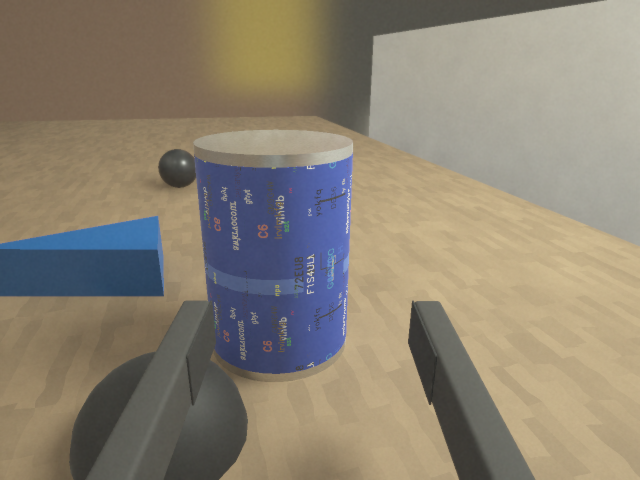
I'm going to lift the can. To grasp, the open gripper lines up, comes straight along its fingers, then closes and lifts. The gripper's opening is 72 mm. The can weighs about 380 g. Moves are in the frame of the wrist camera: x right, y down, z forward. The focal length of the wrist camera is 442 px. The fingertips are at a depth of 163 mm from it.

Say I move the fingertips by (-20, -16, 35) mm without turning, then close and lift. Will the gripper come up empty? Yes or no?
Yes

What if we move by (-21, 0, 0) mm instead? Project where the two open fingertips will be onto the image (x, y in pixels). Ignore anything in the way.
(158, 321) and (354, 322)
